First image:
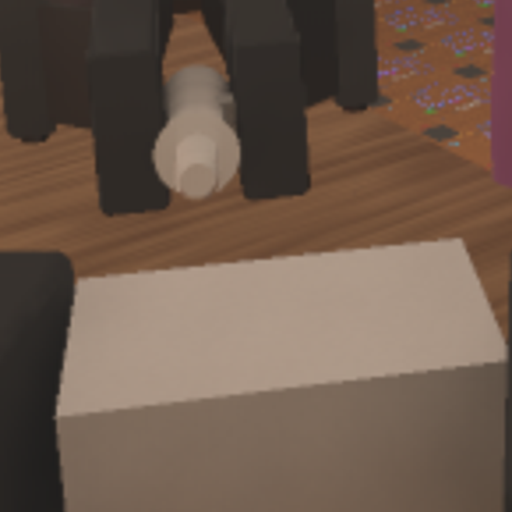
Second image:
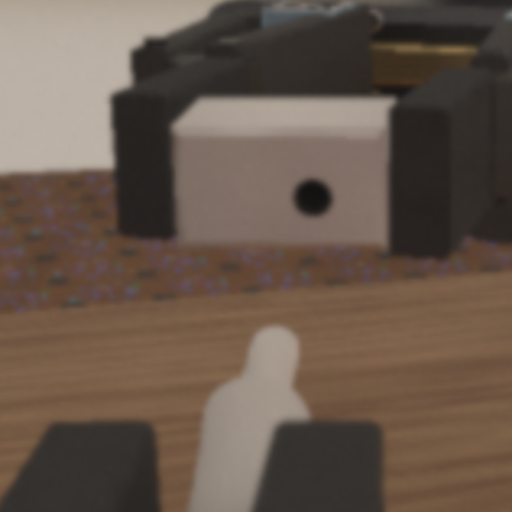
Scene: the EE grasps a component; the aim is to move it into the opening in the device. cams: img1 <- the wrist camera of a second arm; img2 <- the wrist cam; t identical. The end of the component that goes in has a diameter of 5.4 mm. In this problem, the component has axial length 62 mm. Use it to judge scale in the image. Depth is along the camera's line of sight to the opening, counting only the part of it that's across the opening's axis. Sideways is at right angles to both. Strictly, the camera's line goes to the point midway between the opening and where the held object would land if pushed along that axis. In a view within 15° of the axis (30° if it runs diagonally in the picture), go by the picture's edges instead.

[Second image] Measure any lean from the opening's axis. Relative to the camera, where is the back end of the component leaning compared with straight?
Away from the camera
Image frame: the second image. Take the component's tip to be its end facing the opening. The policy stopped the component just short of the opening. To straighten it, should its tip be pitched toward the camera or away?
Its tip should be pitched away from the camera.
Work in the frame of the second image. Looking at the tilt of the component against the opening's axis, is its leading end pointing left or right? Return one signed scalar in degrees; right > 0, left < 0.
-4
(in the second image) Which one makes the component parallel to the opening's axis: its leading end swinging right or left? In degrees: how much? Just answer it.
Right, 4 degrees
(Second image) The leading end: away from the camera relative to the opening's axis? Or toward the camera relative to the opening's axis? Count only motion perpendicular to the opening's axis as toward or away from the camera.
Away
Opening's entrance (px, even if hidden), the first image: x=223, y=372
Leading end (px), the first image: x=197, y=180
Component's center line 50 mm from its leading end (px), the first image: x=196, y=112
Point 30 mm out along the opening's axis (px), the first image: x=217, y=234
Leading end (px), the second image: x=276, y=342
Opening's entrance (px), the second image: x=312, y=198
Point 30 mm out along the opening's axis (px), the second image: x=285, y=257
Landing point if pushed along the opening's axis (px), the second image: x=326, y=216
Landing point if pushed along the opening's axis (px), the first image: x=201, y=405
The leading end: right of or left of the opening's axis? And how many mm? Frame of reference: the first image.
Left, 2.0 mm
